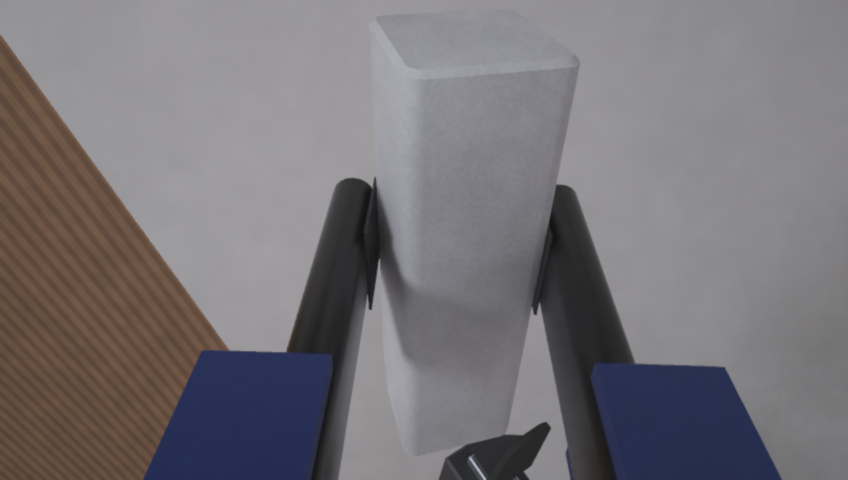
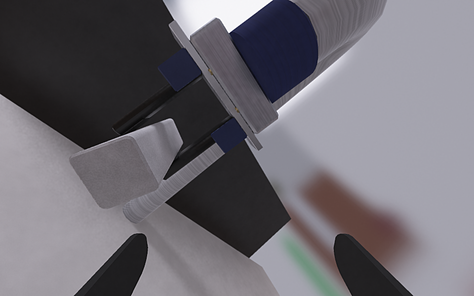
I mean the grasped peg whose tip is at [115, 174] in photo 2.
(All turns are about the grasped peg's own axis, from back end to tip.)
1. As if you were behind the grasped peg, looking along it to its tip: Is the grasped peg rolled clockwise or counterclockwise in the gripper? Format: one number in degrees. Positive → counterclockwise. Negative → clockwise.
16.8

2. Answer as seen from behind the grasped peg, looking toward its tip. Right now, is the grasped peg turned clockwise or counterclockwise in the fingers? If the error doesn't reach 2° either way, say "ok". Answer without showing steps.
counterclockwise
